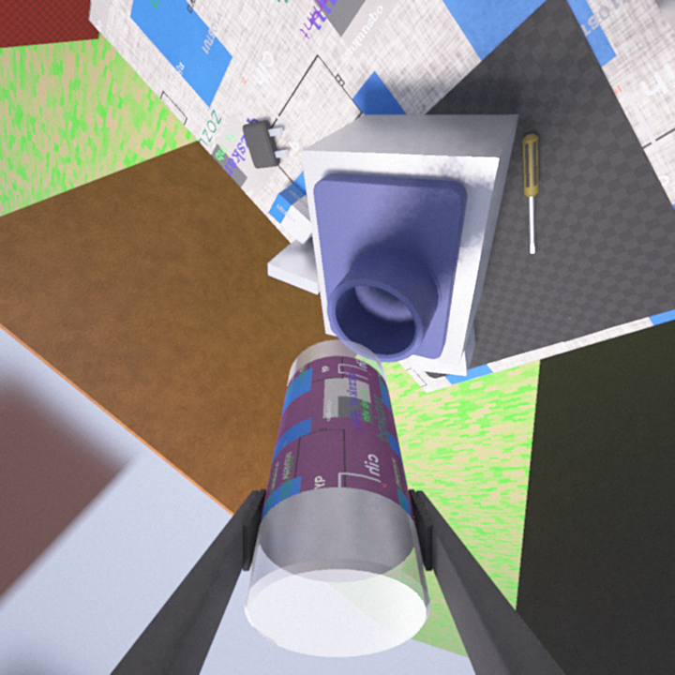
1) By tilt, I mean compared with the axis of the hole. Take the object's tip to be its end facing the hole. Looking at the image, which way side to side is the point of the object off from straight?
Left
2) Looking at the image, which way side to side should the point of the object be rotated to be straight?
Right
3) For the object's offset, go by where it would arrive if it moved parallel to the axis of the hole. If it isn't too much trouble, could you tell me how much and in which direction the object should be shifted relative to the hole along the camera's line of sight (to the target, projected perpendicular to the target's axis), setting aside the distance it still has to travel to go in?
4.1 mm toward the camera
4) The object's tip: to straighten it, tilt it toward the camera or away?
Toward, by 23°.
